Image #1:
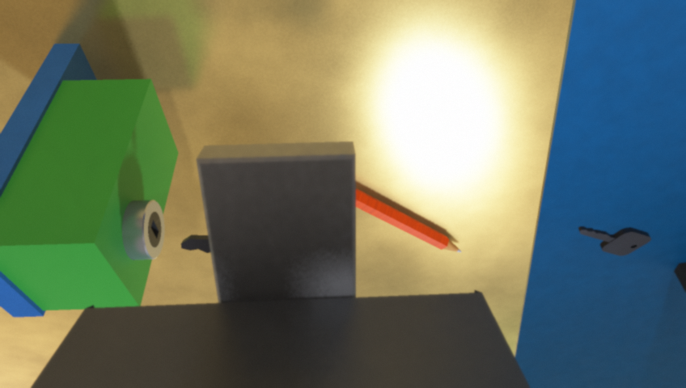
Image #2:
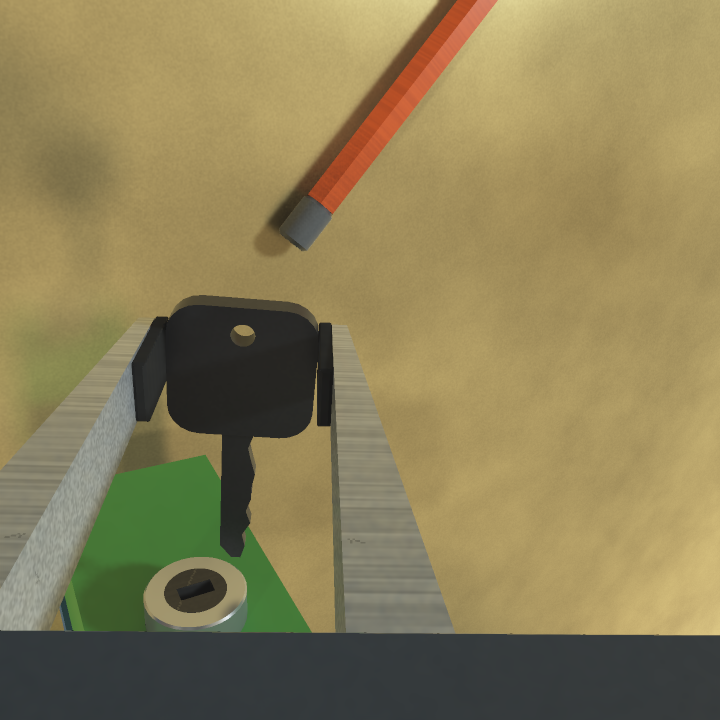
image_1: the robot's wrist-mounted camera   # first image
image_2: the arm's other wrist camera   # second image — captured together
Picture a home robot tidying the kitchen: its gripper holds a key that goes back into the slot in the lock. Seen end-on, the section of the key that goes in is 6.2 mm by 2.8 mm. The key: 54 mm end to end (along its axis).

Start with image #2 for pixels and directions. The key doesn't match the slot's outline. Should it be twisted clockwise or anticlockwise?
anticlockwise
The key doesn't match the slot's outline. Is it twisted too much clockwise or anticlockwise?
clockwise
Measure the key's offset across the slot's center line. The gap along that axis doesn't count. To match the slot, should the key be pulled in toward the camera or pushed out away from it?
Pulled in
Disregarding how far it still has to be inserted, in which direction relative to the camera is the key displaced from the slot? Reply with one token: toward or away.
away
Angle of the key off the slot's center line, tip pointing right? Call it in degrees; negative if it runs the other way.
-2
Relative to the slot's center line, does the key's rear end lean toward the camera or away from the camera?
Toward
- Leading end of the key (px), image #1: [182, 244]
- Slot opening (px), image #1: [154, 229]
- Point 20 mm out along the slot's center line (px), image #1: [214, 227]
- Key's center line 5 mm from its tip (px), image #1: [196, 244]
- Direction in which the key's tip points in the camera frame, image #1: [-1.00, -0.03, 0.00]
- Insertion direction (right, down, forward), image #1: [-1.00, 0.03, -0.03]
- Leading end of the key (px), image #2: [236, 551]
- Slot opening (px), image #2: [195, 589]
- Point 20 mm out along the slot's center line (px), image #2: [192, 507]
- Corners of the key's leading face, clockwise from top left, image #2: [232, 546], [241, 547], [240, 557], [230, 556]
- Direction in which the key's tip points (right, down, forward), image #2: [-0.11, 0.87, 0.48]
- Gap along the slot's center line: 7 mm
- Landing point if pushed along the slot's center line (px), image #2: [236, 580]
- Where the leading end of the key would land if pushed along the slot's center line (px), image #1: [161, 244]
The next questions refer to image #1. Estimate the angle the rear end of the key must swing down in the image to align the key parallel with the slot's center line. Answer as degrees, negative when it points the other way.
-4
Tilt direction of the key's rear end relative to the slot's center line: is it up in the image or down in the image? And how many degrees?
4° down
